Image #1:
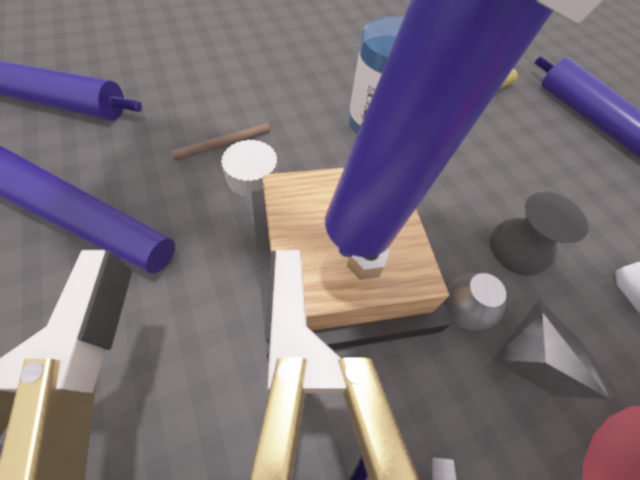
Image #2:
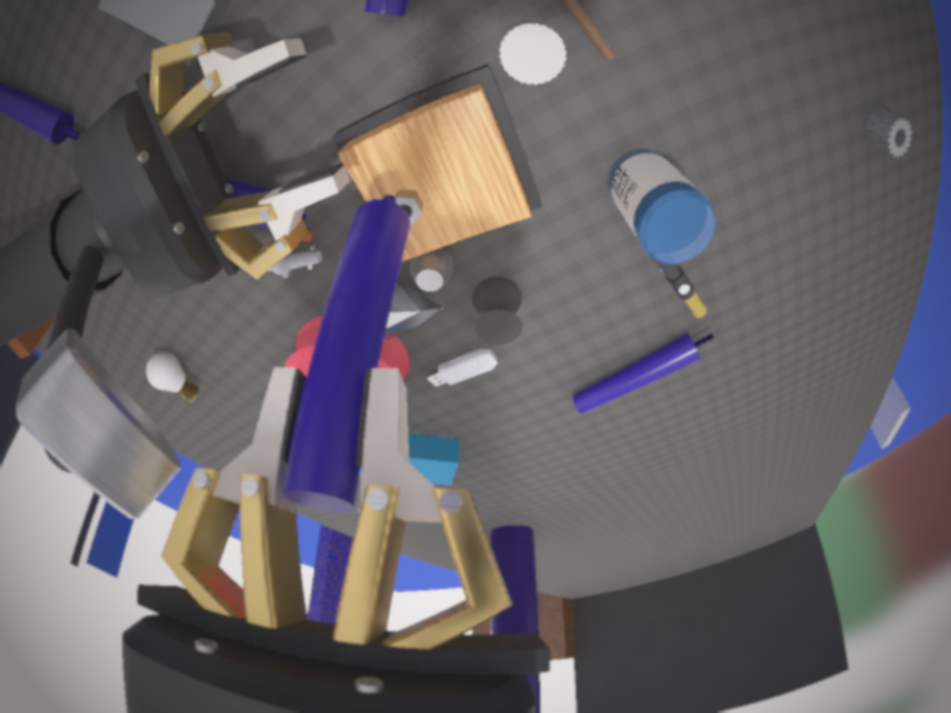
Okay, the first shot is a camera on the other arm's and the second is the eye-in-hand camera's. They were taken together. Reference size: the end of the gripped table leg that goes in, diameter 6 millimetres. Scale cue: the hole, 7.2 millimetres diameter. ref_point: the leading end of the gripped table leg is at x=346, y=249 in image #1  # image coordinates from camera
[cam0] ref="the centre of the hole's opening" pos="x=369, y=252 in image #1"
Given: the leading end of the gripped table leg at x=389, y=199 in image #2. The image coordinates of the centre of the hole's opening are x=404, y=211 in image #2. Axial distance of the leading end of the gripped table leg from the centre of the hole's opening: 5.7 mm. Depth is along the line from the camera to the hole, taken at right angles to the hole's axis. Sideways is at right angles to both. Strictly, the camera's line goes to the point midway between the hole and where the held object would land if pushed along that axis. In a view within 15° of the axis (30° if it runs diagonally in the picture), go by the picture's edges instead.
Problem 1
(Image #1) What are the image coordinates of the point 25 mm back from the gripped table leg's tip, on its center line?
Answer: x=368, y=208

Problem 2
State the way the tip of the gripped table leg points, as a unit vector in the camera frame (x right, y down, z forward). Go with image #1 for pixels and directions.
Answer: [-0.18, 0.48, 0.86]

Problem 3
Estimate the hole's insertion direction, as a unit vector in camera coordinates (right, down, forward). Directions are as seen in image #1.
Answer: [-0.07, 0.51, 0.86]

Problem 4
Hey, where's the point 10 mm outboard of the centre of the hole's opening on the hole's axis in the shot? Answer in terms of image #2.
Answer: x=400, y=222

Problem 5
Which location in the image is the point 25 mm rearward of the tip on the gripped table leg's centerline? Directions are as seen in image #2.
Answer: x=378, y=236

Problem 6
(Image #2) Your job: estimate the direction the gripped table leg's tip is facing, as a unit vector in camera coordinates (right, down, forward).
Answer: [0.00, -0.81, 0.59]

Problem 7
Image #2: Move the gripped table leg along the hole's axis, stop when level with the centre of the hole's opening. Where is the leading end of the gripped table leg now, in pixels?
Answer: x=391, y=194

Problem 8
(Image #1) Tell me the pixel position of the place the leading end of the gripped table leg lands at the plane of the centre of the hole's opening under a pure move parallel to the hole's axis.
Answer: x=344, y=257

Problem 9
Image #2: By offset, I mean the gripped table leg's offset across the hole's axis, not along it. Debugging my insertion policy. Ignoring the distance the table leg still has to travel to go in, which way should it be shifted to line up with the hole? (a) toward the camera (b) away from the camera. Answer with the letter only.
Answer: b

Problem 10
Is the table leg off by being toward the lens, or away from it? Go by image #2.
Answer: Toward the lens, 5.9 mm.

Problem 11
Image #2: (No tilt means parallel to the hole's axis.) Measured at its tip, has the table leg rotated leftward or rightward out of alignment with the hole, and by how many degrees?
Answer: Leftward, 3°

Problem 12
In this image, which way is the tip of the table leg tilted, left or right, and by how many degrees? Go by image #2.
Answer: Left, 3 degrees

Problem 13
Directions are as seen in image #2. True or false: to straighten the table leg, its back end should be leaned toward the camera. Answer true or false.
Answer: true

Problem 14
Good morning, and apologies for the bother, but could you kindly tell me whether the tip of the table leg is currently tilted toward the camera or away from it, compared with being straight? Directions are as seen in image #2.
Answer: Toward

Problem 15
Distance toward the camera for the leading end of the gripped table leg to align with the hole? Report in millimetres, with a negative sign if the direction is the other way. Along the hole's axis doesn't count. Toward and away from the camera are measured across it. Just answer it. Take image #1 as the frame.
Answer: -5.6

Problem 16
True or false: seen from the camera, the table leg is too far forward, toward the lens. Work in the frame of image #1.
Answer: True

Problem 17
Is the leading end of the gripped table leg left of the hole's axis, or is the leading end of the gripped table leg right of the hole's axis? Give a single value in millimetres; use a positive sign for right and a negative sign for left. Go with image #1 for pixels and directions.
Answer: -7.9

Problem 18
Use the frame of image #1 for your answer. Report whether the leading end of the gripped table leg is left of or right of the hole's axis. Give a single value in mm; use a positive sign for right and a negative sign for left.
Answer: -7.9
